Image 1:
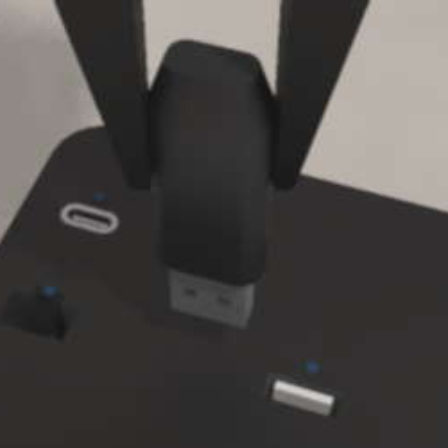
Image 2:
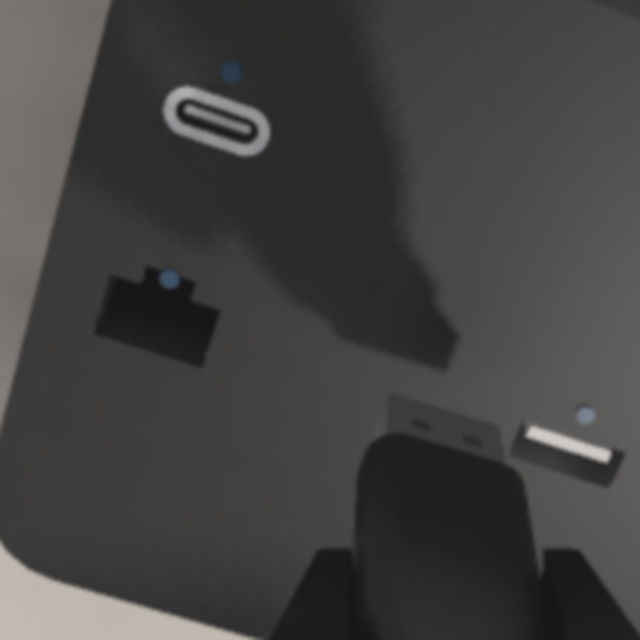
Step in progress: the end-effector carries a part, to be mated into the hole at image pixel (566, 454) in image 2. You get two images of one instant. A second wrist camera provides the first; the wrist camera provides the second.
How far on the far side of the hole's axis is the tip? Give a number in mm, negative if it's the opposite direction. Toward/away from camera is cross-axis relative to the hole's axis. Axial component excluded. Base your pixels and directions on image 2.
-11.1
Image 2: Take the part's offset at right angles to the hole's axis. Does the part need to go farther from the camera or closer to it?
Farther from the camera, by 11.1 mm.
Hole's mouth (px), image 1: (302, 394)
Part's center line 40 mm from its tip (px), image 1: (211, 110)
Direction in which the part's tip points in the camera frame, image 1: [0.00, 0.48, 0.87]
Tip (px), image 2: (437, 427)
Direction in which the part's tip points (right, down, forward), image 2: [0.00, -0.45, 0.89]
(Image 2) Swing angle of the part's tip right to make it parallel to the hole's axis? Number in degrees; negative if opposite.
0
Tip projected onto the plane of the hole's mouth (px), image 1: (211, 349)
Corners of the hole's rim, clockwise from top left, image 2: (523, 418), (626, 452), (609, 489), (506, 456)
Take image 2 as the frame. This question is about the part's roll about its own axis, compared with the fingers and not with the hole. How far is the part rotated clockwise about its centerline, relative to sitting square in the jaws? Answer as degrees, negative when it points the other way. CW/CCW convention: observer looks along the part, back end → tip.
18
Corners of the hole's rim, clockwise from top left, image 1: (270, 371), (343, 393), (335, 417), (261, 395)
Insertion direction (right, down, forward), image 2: [0.00, -0.45, 0.89]
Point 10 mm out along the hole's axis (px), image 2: (576, 497)
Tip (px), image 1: (211, 307)
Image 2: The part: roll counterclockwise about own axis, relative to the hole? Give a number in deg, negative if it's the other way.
1
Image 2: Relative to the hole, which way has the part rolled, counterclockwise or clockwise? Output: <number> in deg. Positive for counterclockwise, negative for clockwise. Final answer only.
1
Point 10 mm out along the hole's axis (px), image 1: (307, 360)
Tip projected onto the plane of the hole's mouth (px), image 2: (435, 381)
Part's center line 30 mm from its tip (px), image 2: (447, 583)
